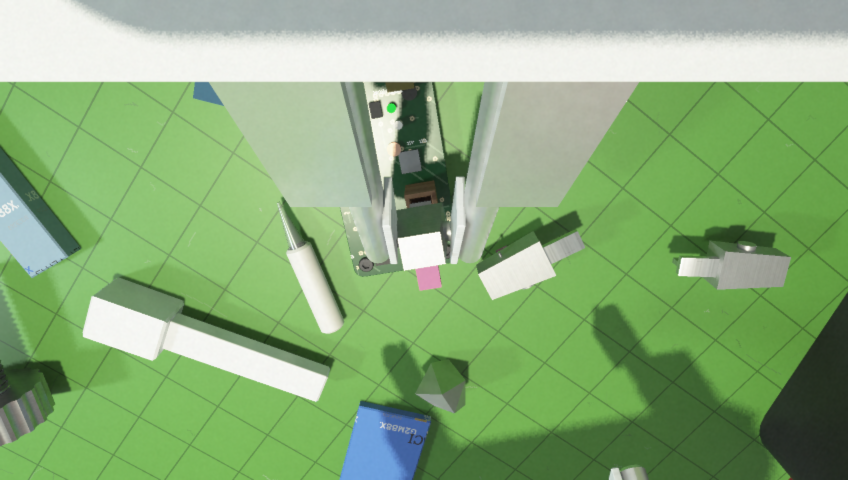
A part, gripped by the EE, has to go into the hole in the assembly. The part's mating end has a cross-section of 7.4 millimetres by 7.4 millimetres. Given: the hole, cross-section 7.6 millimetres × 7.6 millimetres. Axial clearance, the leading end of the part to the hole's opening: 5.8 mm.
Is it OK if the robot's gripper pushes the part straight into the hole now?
Yes. It's lined up and straight, so guide it straight in.

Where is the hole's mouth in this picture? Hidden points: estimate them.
(422, 207)

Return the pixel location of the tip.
(422, 212)

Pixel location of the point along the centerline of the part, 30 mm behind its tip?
(421, 240)

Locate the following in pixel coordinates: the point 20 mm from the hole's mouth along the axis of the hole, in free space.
(422, 224)

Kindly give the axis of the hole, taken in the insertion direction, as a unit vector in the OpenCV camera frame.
[0.00, -0.33, 0.94]

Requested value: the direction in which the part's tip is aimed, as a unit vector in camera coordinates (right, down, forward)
[0.00, -0.33, 0.95]

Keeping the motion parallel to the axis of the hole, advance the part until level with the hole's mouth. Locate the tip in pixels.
(422, 207)

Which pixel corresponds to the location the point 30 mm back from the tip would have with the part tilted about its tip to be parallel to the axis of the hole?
(421, 240)

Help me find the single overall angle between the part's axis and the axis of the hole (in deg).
0.2°
